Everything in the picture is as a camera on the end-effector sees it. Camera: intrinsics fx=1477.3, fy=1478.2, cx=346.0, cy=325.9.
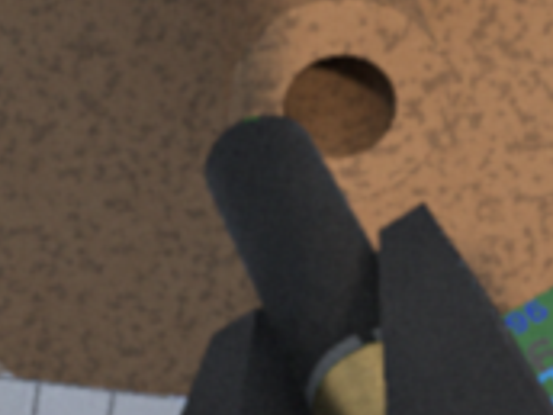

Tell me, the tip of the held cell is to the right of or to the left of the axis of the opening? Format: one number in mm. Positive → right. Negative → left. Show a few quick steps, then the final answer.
Tip at (258, 161), opening at (340, 107)
Gap along the axis ≈ 10.8 mm
Pushed straight in, it lands at (250, 109)
Its miss has a component of 87.6 px left
Scale that way ≈ 10.28 px/mm
Offset = 87.6 / 10.28 = 8.5 mm
So: -8.5

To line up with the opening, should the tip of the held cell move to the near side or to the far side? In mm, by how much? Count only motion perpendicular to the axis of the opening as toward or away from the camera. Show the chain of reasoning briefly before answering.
Tip at (258, 161), opening at (340, 107)
Gap along the axis ≈ 10.8 mm
Pushed straight in, it lands at (250, 109)
Its miss has a component of 16.0 px to the near side
Scale that way ≈ 9.31 px/mm
Offset = 16.0 / 9.31 = 1.7 mm
So: Far side, 1.7 mm

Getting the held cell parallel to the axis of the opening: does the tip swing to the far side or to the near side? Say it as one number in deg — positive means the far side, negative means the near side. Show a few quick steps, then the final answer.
Tip at (258, 161)
30 mm back along its center line: (369, 375)
If it were straight, that would be at (286, 351)
The difference has a component of 47.2 px to the far side
At about 10.68 px/mm, that's 47.2 / 10.68 = 4.4 mm
Its back end leans asin(4.4 / 30) = 8° that way, so its tip points to the near side
So: 8

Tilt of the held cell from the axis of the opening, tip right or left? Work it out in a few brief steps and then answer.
Tip at (258, 161)
30 mm back along its center line: (369, 375)
If it were straight, that would be at (286, 351)
The difference has a component of 75.8 px right
At about 13.25 px/mm, that's 75.8 / 13.25 = 5.7 mm
Its back end leans asin(5.7 / 30) = 11° that way, so its tip points left
So: Left

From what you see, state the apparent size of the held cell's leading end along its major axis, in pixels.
110 px

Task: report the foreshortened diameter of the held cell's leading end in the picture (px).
88 px

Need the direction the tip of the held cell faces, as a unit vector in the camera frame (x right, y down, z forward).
[-0.32, -0.63, 0.71]

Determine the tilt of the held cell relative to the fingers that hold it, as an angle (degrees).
25°
